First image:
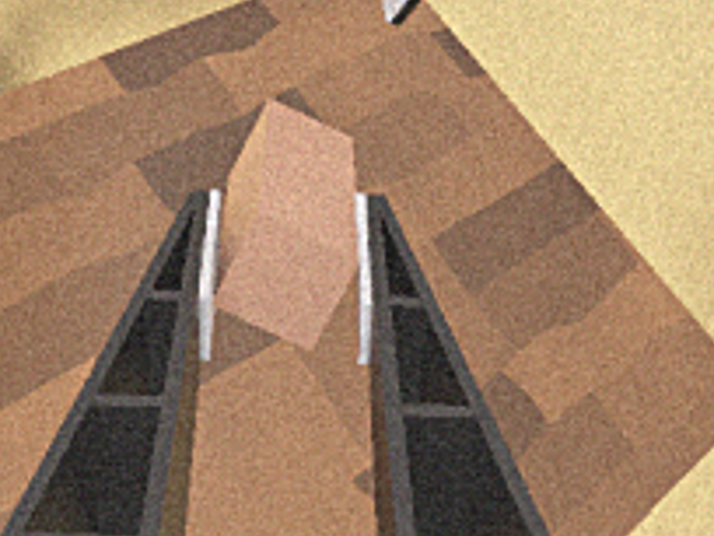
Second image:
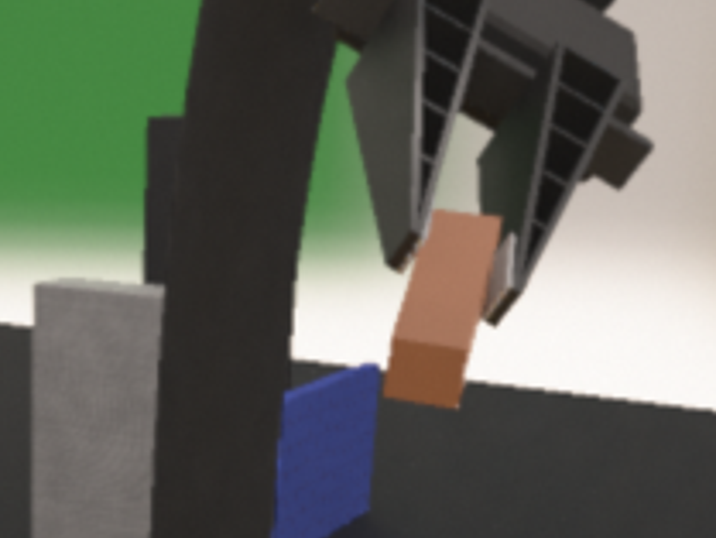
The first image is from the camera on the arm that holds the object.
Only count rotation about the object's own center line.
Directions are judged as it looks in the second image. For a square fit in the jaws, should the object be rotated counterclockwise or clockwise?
Clockwise
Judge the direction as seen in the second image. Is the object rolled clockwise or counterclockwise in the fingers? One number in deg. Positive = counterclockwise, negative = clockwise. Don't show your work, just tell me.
26
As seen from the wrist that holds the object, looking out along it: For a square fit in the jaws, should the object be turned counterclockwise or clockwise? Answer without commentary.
Counterclockwise
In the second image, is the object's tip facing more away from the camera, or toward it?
Toward
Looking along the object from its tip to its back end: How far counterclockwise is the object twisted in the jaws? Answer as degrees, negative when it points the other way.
26
